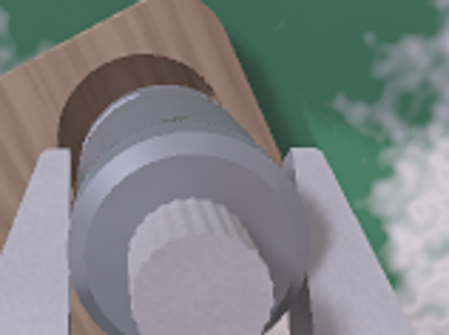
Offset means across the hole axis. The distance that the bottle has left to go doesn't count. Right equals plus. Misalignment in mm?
2 mm
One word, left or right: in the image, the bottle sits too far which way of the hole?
right
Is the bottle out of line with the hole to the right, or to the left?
right
